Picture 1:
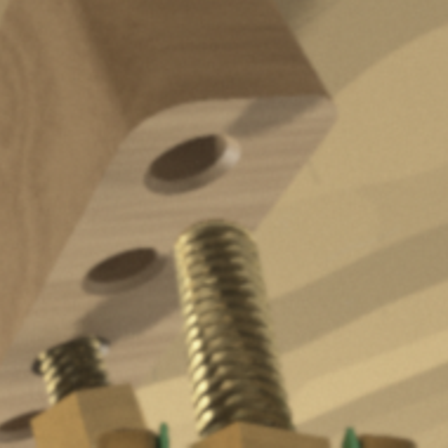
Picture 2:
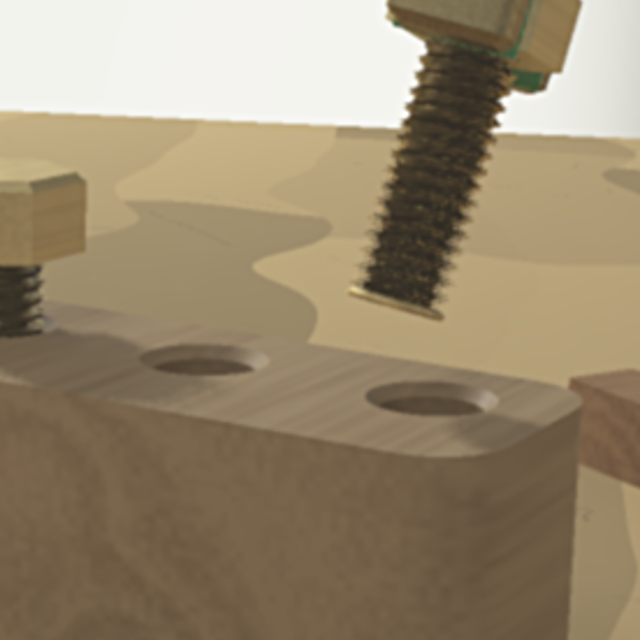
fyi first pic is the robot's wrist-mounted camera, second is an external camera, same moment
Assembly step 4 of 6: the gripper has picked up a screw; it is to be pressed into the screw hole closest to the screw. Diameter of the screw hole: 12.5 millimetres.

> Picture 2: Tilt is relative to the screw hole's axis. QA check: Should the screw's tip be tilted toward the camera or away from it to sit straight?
The tip should be tilted 14° away from the camera.

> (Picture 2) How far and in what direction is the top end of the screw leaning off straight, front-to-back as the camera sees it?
14° away from the camera

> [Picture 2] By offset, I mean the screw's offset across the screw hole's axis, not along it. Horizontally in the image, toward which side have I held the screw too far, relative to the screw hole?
The left.

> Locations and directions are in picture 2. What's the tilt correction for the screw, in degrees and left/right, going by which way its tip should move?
14° right

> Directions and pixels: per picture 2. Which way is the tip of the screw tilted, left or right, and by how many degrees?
Left, 14 degrees

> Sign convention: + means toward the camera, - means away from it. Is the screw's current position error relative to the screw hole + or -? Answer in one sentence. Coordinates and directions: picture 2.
The error is -.

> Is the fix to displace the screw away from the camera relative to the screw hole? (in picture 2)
No
